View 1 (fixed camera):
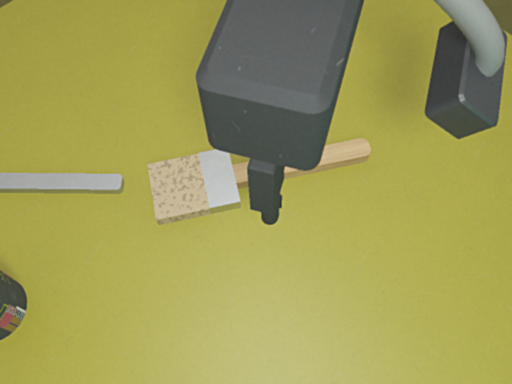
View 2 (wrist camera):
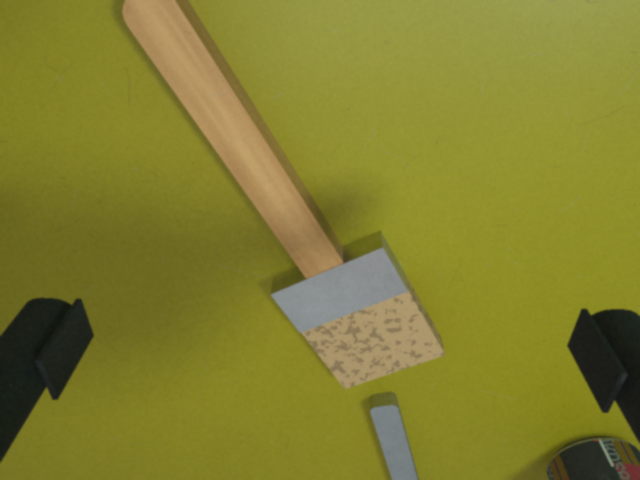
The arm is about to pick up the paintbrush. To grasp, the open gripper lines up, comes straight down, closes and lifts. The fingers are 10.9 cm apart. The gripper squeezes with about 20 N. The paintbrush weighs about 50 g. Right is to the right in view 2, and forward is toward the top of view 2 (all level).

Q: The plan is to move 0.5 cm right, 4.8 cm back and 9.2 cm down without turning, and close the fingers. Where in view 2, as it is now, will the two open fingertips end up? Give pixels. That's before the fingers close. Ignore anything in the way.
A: (215, 254) and (468, 259)

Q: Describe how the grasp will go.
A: It's held firmly, and lifts cleanly.
